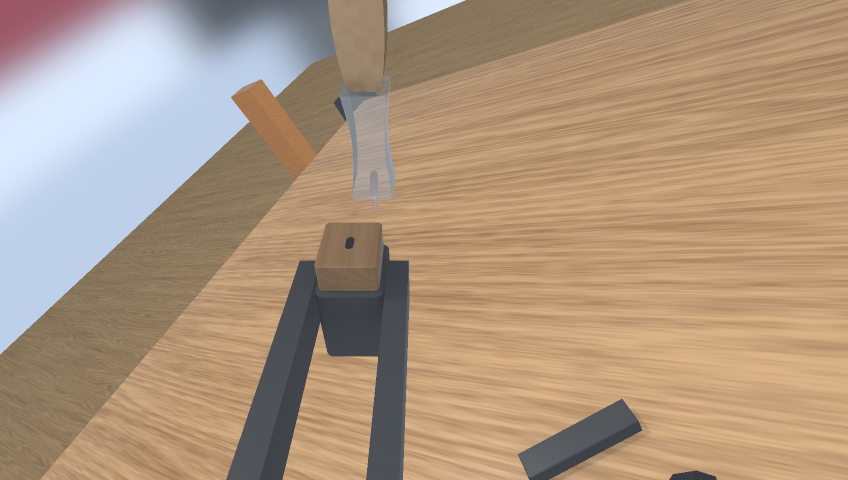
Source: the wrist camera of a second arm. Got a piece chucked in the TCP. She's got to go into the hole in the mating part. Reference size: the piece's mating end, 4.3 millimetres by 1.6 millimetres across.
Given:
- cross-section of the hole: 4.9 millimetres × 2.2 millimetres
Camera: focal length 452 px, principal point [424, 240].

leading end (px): [376, 211]
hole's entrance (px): [349, 242]
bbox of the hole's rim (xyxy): [345, 237, 354, 248]
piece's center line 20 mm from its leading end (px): [370, 138]
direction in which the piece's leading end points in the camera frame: [0.00, 0.77, 0.64]
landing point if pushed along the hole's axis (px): [378, 239]
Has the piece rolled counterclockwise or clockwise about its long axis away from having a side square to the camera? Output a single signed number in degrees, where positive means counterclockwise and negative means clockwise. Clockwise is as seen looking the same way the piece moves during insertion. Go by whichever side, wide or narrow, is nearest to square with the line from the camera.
-7
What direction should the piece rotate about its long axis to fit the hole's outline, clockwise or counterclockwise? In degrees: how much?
0°
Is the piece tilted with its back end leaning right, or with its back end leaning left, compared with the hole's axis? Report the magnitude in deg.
0°
